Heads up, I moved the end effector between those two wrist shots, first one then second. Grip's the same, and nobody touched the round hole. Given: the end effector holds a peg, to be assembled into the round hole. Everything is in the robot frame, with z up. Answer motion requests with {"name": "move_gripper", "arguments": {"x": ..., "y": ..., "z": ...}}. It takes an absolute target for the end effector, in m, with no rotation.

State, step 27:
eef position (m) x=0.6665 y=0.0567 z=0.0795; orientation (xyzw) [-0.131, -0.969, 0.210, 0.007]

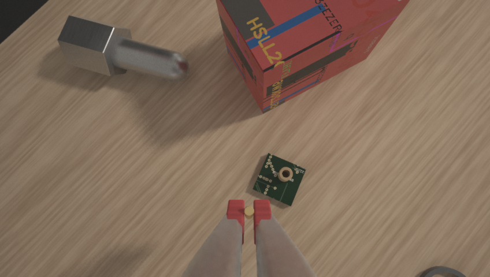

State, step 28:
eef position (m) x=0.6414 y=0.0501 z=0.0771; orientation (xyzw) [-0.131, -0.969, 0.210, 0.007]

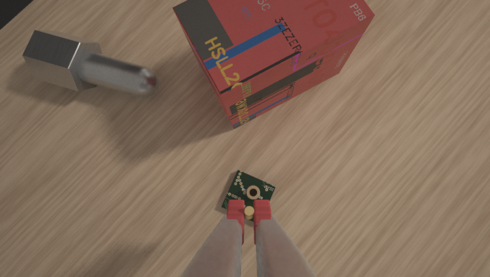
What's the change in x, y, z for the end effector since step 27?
x=-0.0251 y=-0.0066 z=-0.0024
